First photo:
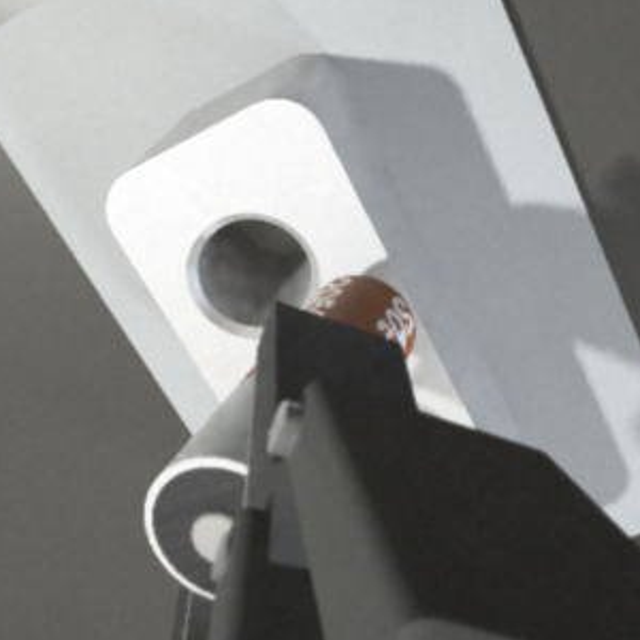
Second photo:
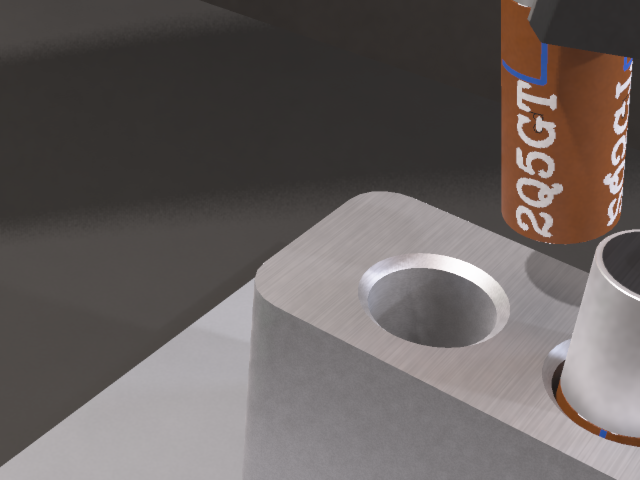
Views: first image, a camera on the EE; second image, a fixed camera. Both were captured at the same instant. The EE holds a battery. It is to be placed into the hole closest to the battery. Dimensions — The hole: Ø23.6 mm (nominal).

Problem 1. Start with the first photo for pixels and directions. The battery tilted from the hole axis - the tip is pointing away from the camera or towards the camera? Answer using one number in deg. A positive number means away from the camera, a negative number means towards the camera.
0.8
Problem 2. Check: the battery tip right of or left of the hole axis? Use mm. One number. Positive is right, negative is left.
22.7
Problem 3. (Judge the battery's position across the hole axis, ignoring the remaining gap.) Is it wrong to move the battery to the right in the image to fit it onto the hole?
Yes
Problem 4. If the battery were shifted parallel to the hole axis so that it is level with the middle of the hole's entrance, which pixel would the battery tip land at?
(365, 295)
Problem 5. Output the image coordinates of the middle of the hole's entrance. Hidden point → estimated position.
(252, 278)
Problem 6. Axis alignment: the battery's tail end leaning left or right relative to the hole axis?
Left
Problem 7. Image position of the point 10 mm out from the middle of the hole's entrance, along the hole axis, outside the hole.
(243, 298)
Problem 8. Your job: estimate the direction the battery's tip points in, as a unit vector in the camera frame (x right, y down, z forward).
[0.29, -0.41, 0.86]
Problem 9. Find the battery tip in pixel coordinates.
(360, 328)
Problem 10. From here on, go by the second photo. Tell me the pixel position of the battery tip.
(560, 210)
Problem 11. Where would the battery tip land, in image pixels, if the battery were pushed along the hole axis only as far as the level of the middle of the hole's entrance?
(543, 278)
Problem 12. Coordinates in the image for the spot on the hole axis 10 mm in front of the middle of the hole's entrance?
(442, 252)
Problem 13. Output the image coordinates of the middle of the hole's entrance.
(433, 297)
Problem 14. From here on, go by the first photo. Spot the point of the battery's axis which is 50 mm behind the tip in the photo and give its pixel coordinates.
(275, 456)
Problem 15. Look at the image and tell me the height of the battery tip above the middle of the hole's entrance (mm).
15.3 mm
